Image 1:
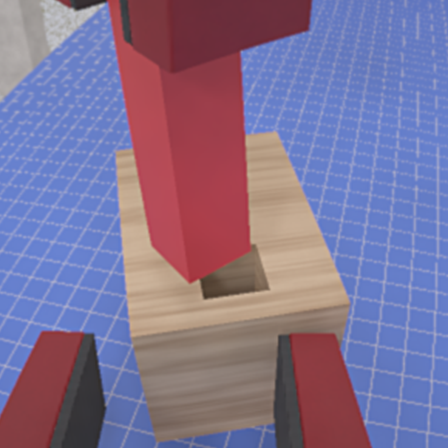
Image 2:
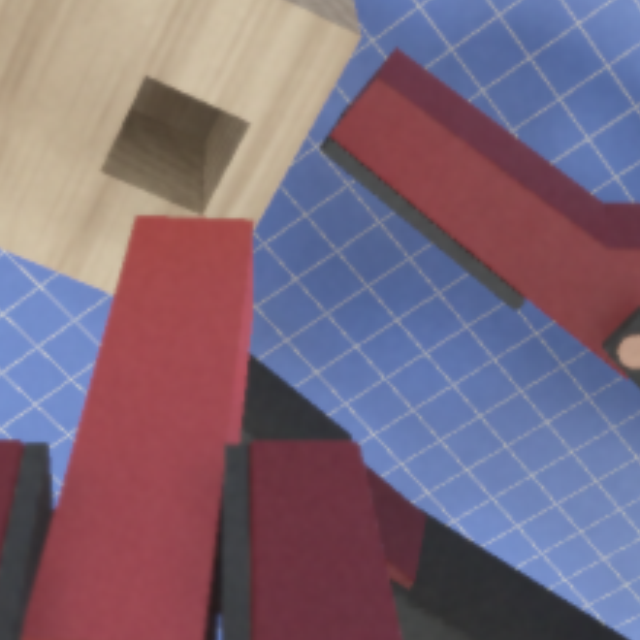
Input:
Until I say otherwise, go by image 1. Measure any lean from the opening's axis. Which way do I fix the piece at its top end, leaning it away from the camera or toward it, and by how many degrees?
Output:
Toward the camera, 3°

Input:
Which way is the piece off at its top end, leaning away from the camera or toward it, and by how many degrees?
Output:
Away from the camera, 3°

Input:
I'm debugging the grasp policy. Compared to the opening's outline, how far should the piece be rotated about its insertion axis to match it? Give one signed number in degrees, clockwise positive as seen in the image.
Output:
26°

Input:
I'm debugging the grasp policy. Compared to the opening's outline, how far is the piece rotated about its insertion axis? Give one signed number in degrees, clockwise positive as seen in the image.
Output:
-26°

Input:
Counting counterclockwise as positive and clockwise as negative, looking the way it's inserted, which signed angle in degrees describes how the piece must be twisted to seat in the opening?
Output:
-26°

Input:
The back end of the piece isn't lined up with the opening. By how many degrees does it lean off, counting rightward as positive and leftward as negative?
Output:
-3°

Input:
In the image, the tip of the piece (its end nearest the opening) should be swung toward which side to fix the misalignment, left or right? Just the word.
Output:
left

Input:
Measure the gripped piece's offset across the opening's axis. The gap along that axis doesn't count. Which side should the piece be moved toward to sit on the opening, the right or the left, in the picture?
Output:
right

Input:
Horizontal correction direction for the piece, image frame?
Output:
right

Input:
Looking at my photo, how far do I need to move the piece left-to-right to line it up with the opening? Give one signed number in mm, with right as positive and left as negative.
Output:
+6.1 mm

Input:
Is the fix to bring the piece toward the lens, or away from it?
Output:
Away from the lens, 7.5 mm.
